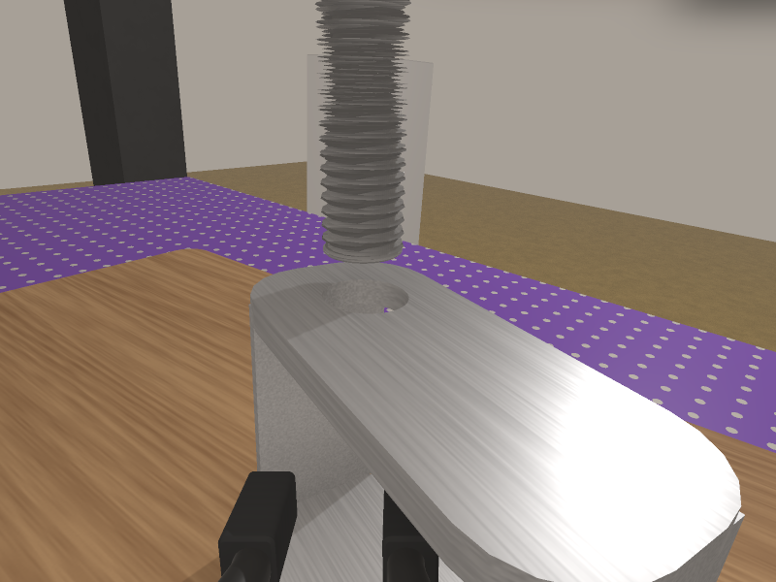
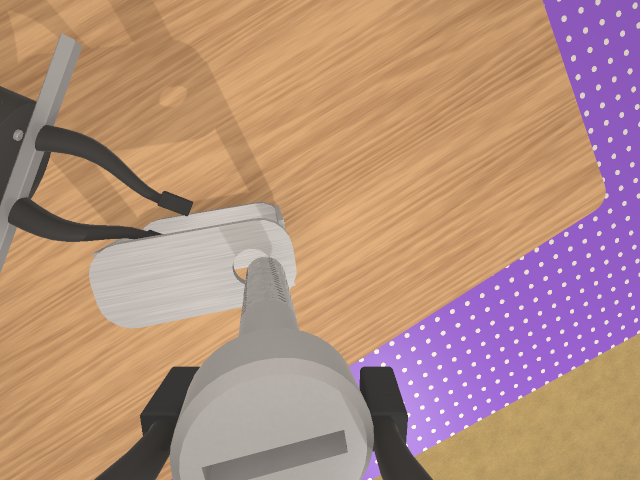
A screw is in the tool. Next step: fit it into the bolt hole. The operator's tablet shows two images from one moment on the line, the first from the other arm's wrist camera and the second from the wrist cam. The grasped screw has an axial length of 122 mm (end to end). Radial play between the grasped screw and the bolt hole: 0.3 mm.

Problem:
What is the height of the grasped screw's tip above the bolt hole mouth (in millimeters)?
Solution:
8.7

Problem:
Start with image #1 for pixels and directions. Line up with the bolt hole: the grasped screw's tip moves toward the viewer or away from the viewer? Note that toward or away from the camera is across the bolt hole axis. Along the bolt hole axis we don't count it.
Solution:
toward

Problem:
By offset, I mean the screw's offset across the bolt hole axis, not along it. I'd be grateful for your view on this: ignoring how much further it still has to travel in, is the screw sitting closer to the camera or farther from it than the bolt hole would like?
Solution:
farther

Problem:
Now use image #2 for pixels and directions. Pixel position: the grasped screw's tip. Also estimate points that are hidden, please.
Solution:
[265, 274]

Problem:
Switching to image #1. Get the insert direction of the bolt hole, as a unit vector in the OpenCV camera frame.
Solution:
[-0.06, 0.92, 0.38]

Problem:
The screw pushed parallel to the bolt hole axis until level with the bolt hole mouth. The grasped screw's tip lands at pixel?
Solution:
[361, 284]

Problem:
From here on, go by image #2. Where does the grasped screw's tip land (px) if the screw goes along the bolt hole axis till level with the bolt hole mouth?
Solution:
[265, 269]

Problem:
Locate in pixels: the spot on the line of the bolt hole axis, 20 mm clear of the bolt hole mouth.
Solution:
[251, 279]

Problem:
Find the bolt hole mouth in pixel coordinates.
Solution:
[252, 267]

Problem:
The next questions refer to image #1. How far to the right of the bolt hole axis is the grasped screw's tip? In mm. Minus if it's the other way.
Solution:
-1.1

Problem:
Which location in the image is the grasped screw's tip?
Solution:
[362, 251]

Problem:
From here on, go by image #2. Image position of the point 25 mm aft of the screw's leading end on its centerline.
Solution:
[266, 290]

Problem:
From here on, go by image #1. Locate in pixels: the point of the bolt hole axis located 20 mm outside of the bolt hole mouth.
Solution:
[369, 212]

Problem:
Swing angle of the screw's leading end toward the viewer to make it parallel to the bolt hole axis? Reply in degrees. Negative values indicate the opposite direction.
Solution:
0

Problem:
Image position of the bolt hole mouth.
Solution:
[365, 295]

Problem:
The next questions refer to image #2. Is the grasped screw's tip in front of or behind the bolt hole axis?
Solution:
behind
